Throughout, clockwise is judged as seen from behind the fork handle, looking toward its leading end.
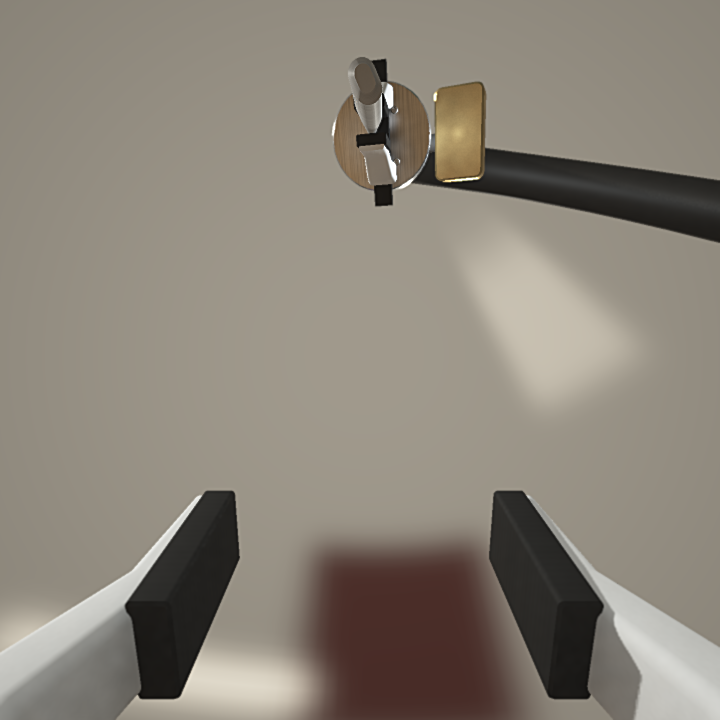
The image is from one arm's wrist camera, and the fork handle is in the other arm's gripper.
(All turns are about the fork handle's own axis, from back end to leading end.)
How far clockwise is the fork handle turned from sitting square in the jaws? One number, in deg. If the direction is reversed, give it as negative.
22
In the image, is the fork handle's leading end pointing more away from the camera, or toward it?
Toward
